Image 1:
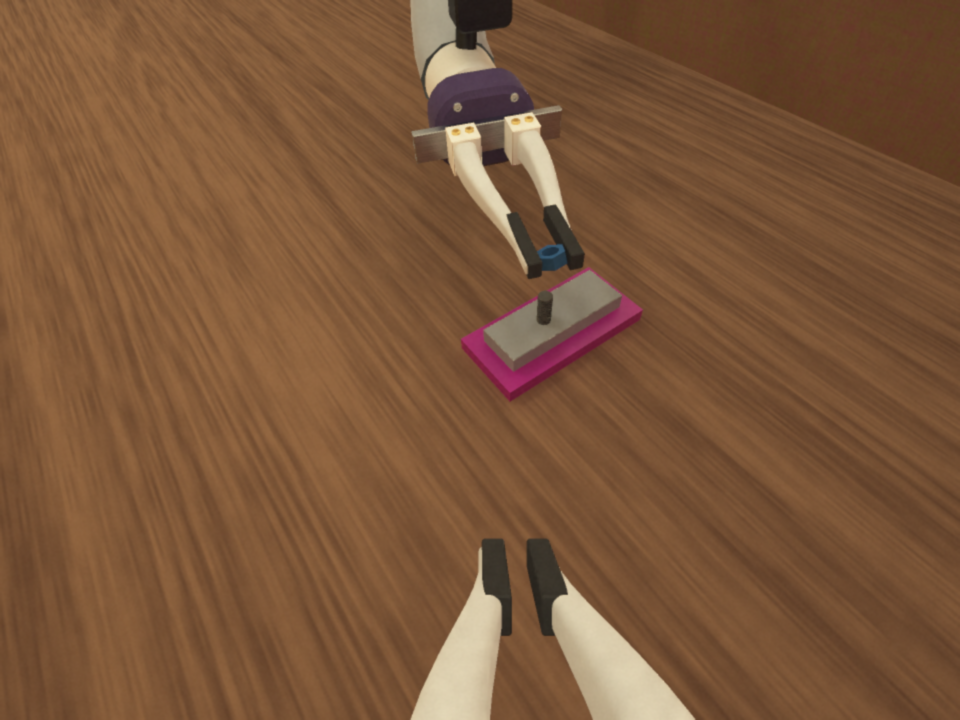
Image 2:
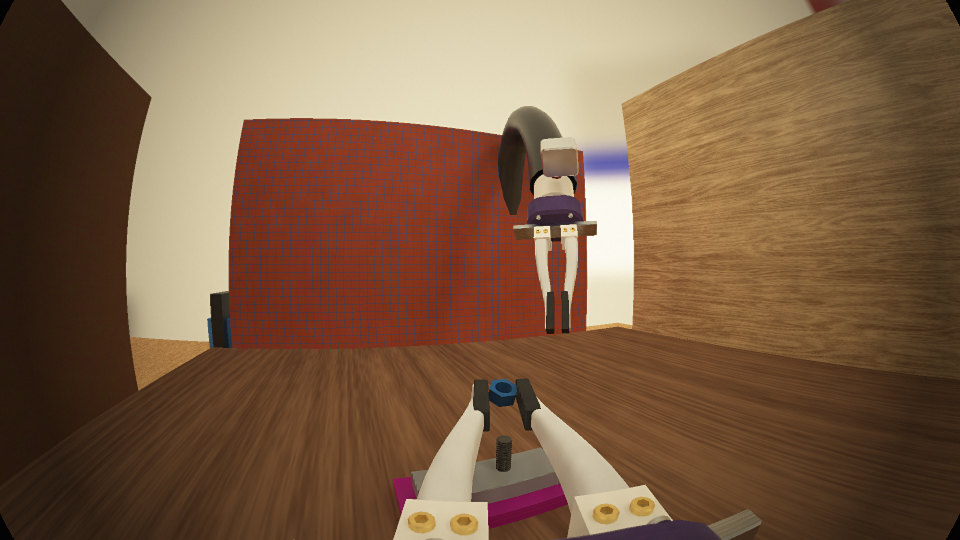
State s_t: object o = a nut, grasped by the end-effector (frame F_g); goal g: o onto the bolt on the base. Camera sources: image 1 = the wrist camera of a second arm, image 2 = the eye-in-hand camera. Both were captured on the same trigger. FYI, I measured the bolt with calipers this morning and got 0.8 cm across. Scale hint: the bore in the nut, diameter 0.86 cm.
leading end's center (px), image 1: [552, 264]
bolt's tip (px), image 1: [545, 295]
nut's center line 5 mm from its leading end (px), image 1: [550, 254]
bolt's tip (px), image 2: [504, 438]
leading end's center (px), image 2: [501, 398]
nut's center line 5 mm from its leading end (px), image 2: [503, 390]
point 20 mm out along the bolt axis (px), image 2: [505, 403]
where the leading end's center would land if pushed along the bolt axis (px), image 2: [500, 437]
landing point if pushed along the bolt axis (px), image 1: [550, 297]

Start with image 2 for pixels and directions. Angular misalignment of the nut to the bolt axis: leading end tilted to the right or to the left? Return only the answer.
left

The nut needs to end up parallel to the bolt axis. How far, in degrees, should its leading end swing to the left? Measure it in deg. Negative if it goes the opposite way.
-10

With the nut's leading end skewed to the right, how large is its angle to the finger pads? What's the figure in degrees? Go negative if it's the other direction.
-9

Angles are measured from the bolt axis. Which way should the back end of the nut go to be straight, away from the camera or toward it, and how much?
Away from the camera, 18 degrees.

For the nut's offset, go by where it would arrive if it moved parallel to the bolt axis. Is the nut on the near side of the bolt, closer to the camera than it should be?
No

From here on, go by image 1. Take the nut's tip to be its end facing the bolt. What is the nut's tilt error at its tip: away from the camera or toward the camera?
The tip is off by 14° toward the camera.
